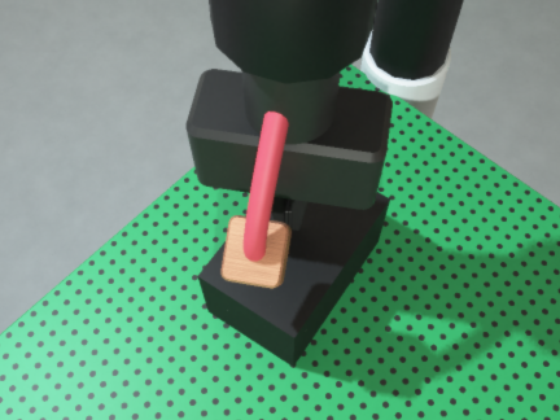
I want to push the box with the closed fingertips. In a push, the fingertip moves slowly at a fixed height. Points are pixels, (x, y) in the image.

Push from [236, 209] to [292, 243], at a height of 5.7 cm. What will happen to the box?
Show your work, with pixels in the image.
In the image, it goes mostly right.
The center of mass is at [296, 257]. Projected to the push's height, it's at [296, 248].
The push's line passes through the center of mass.
Pushing right, through the center of mass, slides it with almost no turn.
Answer: It slides along with almost no turn.
